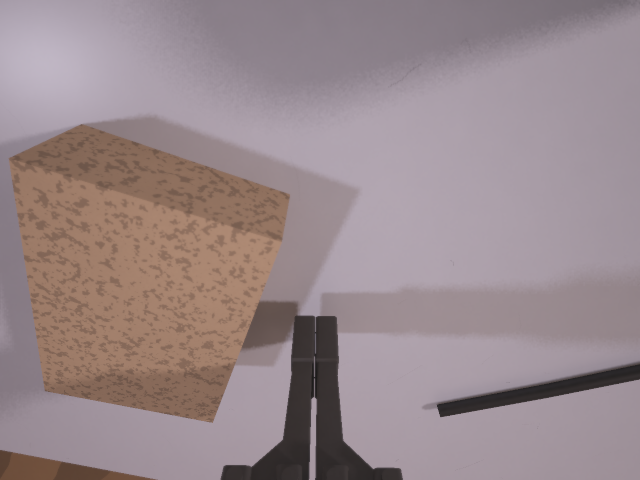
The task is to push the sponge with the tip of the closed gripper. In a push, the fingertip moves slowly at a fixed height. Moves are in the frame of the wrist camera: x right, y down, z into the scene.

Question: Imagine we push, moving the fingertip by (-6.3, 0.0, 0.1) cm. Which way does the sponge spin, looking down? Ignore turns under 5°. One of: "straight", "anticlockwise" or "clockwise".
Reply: clockwise

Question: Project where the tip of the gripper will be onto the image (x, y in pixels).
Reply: (174, 336)

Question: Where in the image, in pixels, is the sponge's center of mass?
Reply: (158, 299)
